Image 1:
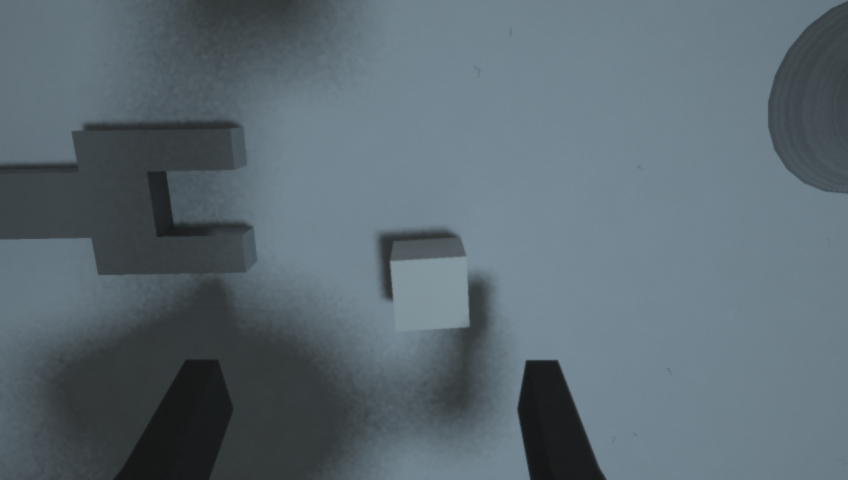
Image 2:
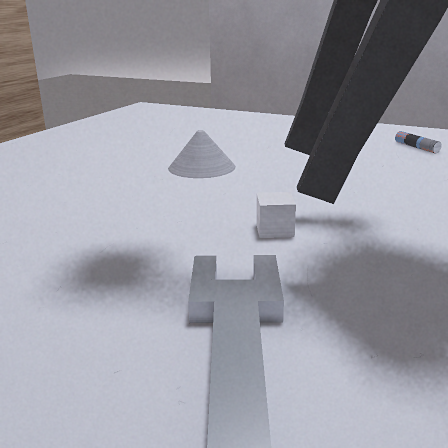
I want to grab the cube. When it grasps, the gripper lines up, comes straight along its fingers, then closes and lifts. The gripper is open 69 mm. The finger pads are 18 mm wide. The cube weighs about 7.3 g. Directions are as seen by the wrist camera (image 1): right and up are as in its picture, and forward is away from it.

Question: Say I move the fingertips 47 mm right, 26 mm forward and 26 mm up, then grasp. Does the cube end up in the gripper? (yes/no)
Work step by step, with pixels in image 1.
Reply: Open fingertips: (425, 266) and (667, 267)
Their height above the table: 10 mm
Way in: a finger hits the cube at (399, 322).
Answer: no

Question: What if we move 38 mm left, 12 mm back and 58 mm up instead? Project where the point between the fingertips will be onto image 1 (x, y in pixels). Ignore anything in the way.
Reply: (187, 125)

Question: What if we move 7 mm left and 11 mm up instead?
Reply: (345, 338)

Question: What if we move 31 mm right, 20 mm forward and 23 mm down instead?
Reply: (494, 450)

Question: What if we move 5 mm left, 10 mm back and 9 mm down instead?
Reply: (348, 438)

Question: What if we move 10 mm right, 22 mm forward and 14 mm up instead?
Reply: (417, 314)

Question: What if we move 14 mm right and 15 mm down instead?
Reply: (435, 451)
